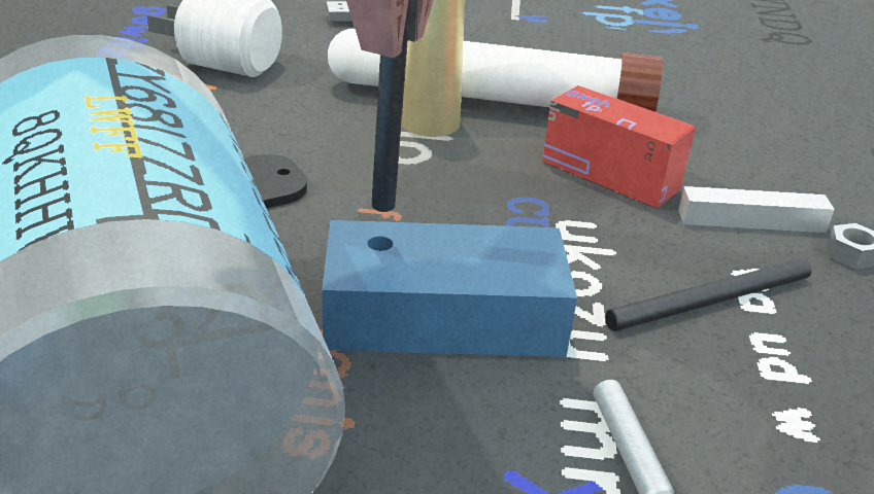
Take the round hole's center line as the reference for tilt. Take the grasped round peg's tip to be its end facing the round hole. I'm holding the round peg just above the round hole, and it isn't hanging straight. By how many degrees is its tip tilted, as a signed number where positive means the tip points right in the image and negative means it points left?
-2°
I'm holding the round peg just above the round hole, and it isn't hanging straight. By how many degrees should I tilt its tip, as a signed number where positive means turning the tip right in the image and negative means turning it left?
2°
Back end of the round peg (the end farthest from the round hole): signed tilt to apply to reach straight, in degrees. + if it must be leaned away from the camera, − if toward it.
4°
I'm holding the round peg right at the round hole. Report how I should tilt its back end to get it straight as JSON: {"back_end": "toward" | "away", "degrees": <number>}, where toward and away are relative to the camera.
{"back_end": "away", "degrees": 4}
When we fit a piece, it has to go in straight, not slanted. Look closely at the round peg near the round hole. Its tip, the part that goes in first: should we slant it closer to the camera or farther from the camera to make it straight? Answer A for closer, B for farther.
A
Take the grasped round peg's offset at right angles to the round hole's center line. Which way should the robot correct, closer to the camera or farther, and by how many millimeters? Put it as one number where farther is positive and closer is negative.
-0.8 mm
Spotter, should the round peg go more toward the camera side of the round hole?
Yes
